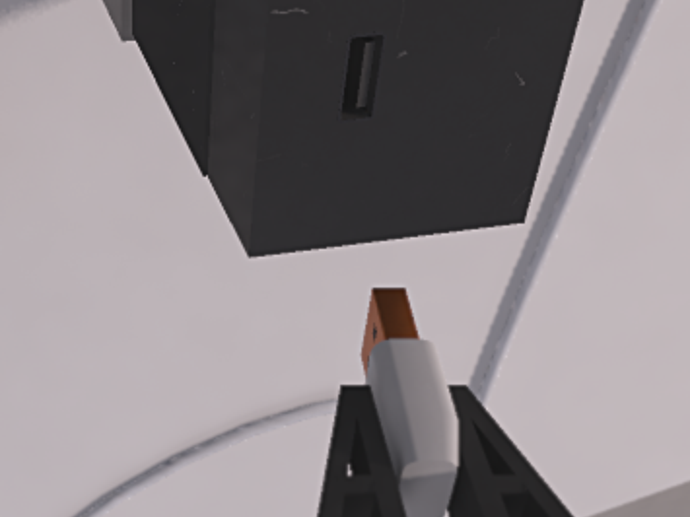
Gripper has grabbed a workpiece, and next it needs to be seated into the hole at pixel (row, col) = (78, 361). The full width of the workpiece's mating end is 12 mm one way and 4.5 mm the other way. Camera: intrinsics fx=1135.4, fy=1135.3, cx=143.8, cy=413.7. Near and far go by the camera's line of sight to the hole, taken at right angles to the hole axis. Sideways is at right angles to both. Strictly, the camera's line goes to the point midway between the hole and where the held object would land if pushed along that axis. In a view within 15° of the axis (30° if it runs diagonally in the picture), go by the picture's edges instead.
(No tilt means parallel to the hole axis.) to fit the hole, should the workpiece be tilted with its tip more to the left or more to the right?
left
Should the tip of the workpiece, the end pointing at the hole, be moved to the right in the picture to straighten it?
No
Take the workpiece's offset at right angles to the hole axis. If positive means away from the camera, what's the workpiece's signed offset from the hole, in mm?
+17.1 mm
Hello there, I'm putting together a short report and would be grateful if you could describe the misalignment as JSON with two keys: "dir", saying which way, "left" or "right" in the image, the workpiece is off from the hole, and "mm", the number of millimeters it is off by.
{"dir": "left", "mm": 16.0}
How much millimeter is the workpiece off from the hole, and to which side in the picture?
16.0 mm to the left
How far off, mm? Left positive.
16.0 mm
